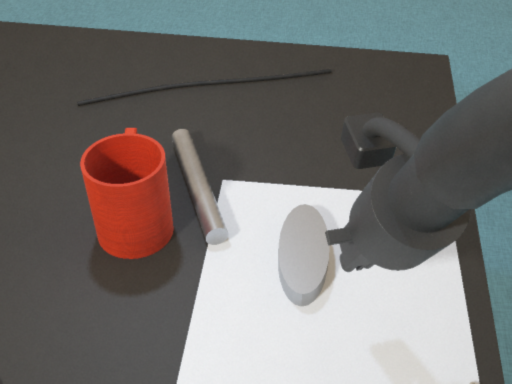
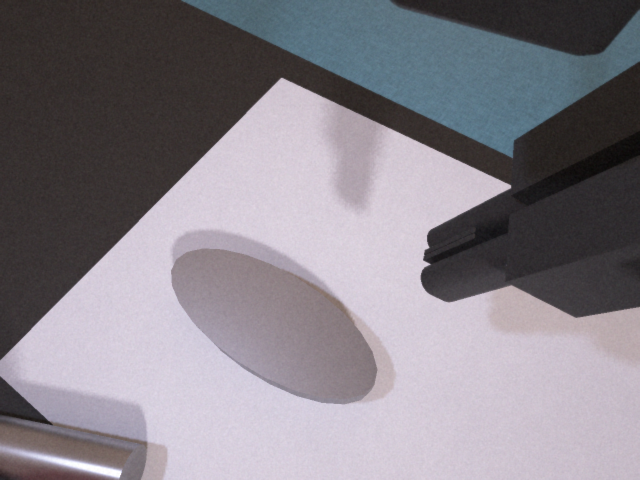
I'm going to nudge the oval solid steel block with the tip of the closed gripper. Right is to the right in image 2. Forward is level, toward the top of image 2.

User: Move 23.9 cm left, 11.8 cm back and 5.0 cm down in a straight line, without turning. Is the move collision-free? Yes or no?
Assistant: No
